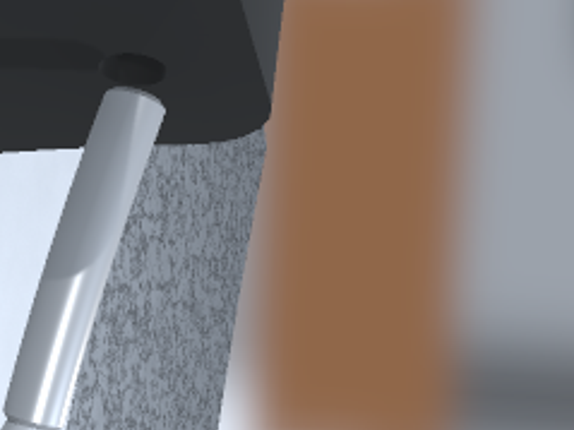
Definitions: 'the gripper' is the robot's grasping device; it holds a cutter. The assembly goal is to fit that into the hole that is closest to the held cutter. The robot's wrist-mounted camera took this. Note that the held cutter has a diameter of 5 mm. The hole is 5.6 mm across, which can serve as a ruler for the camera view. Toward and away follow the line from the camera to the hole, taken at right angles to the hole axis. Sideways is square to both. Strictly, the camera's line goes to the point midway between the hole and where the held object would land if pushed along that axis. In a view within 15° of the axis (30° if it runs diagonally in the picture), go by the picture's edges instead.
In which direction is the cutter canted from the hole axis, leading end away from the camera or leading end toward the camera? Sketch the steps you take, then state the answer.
If it were straight, the cutter would be seen about 63° from end-on
It's seen about 75° from end-on
Its tail end leans 75 - 63 = 12° away from the camera, so its leading end points toward the camera
Answer: Toward

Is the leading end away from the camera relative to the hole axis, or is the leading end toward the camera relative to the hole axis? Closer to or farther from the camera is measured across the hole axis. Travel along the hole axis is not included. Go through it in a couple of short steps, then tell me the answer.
Leading end at (137, 96), hole at (133, 69)
Gap along the axis ≈ 3.2 mm
Pushed straight in, it lands at (143, 62)
Its miss has a component of 9.0 px toward the camera
Scale that way ≈ 5.82 px/mm
Offset = 9.0 / 5.82 = 1.5 mm
Answer: Toward

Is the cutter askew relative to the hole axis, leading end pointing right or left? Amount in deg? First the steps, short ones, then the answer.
Leading end at (137, 96)
20 mm back along its center line: (55, 339)
If it were straight, that would be at (105, 344)
The difference has a component of 51.2 px left
At about 13.16 px/mm, that's 51.2 / 13.16 = 3.9 mm
Its tail end leans asin(3.9 / 20) = 11° that way, so its leading end points right
Answer: 11 deg right

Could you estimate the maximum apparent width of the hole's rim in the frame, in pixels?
68

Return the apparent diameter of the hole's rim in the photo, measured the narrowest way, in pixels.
32
